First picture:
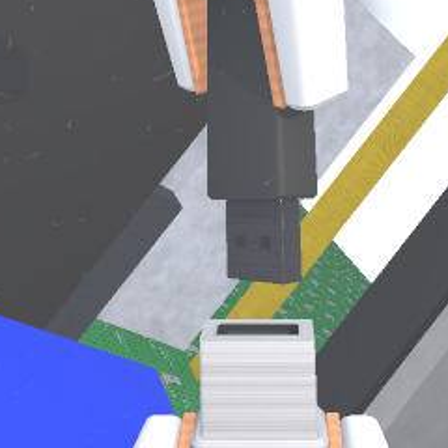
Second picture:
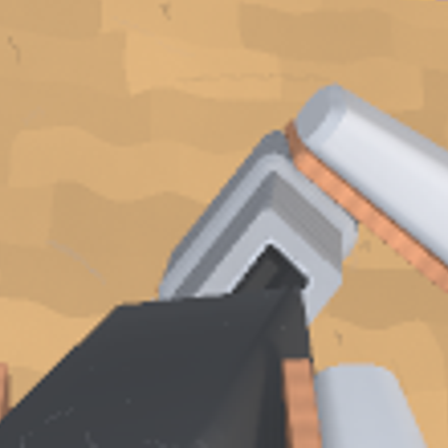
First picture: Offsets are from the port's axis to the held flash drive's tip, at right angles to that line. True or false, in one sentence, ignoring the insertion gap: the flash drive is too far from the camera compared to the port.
True, it is too far from the camera.

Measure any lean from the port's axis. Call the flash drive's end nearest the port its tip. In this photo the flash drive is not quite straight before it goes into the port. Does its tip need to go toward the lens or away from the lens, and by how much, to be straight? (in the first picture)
Away from the lens, 8°

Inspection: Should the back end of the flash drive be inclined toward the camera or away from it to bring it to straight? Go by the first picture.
The back end should be inclined 8° toward the camera.

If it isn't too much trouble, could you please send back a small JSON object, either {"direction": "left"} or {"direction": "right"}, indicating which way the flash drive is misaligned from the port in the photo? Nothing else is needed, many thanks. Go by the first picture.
{"direction": "right"}
